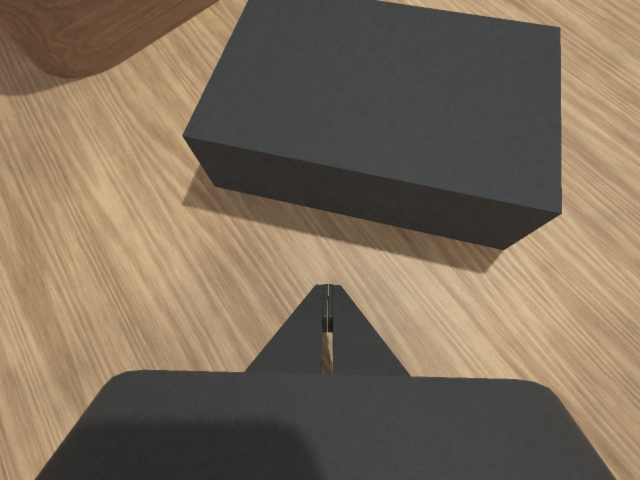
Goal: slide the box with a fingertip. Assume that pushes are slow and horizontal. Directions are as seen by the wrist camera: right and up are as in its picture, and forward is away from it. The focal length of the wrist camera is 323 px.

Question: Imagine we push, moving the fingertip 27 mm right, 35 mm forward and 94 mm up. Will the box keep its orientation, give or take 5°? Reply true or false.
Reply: true

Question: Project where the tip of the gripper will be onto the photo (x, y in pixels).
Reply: (373, 114)

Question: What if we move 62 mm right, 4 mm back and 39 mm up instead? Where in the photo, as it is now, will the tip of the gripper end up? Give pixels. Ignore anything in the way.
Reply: (468, 205)

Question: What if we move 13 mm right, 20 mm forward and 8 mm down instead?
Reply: (351, 301)
